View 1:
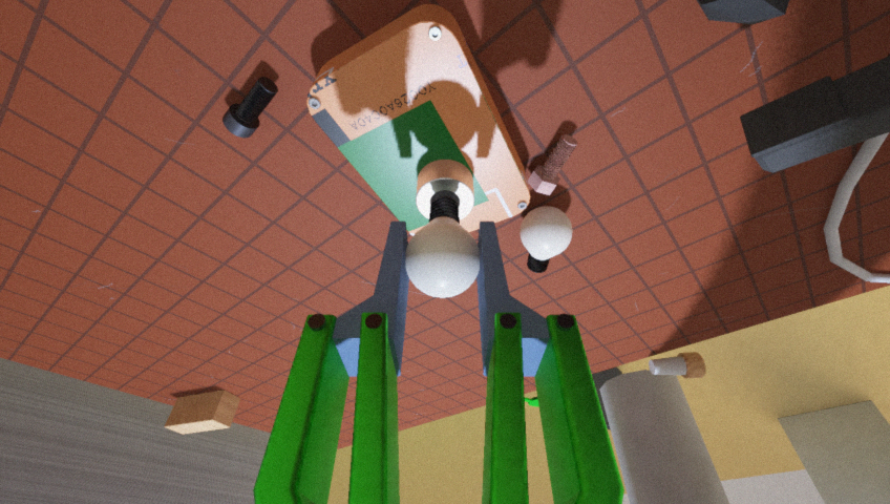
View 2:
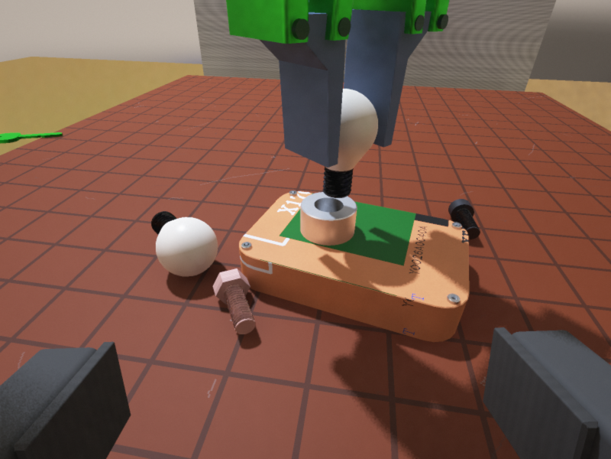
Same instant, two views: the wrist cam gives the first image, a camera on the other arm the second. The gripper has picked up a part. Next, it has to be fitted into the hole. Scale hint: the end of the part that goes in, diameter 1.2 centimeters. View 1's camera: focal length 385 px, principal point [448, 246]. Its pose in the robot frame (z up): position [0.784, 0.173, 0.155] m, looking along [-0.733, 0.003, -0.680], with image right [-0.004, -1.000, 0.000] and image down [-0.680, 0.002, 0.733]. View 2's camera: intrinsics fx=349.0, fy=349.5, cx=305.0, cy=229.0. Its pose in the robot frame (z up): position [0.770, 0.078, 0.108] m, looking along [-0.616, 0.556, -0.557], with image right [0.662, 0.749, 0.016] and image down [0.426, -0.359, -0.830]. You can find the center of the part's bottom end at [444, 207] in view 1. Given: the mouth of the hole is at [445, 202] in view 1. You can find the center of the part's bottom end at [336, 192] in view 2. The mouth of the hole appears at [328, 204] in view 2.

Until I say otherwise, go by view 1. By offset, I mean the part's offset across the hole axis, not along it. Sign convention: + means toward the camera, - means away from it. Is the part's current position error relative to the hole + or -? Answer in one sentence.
The error is +.

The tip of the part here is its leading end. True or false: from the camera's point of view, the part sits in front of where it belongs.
True

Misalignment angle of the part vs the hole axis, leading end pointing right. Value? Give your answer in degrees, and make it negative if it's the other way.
+1
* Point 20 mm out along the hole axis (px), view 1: [444, 236]
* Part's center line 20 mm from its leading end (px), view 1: [443, 244]
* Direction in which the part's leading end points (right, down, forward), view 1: [0.02, -0.74, 0.68]
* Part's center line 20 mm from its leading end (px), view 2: [340, 145]
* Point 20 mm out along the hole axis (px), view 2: [331, 161]
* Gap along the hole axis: 7.8 mm
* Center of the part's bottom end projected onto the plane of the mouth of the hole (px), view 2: [335, 208]
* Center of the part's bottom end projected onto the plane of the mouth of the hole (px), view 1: [444, 194]

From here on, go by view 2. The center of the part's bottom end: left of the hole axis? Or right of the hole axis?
Right
